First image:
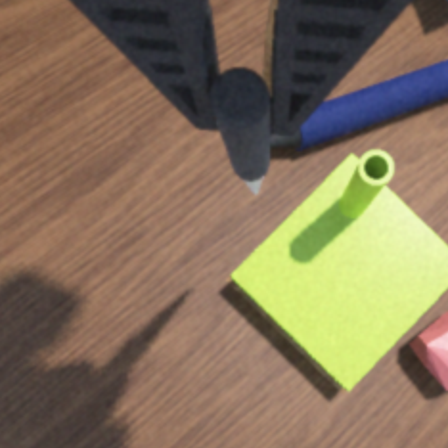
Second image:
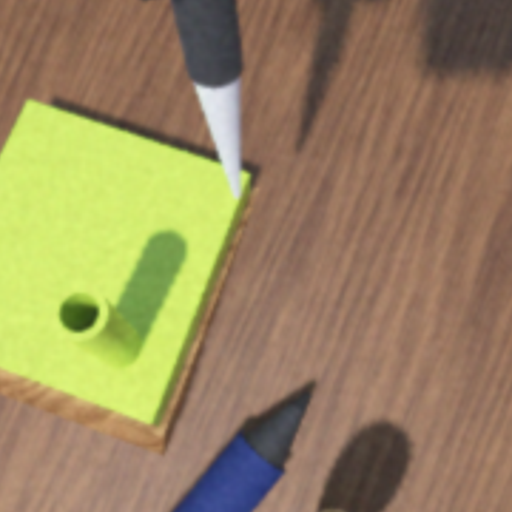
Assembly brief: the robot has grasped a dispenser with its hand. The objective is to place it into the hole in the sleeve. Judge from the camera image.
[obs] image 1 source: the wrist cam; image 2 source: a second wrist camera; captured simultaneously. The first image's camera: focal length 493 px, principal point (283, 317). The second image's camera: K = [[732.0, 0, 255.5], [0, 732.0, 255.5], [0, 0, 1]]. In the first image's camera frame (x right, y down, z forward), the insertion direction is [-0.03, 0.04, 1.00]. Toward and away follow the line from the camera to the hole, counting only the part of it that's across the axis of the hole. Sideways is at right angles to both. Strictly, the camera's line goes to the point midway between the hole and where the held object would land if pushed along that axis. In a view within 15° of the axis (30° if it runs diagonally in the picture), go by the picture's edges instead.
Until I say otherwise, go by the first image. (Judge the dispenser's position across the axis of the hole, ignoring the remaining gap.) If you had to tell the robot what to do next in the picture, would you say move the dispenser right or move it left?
I'd say move it right.
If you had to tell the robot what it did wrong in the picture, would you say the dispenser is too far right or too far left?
I'd say it's too far left.
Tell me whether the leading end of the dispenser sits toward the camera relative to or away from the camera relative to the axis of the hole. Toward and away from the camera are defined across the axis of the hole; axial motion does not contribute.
toward
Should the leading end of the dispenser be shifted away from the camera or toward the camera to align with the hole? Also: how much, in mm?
away, 22.2 mm
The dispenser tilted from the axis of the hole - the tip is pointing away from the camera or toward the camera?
away
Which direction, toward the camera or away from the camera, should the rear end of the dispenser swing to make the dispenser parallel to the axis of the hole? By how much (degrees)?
away, 7°
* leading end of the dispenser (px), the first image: (255, 192)
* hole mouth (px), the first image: (376, 167)
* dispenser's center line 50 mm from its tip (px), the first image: (250, 158)
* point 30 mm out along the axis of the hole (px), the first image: (399, 131)
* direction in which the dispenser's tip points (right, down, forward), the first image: [-0.03, -0.09, 1.00]
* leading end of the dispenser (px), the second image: (237, 194)
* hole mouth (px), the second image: (79, 312)
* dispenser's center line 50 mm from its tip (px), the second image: (212, 50)
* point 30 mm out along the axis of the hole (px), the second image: (39, 279)
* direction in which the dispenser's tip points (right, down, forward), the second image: [0.06, 0.39, 0.92]
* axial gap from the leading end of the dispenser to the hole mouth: 2.5 mm
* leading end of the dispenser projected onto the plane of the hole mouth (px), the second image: (237, 198)
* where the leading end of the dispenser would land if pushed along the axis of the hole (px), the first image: (255, 194)
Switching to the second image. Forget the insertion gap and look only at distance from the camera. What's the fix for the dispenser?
Move it toward the camera.
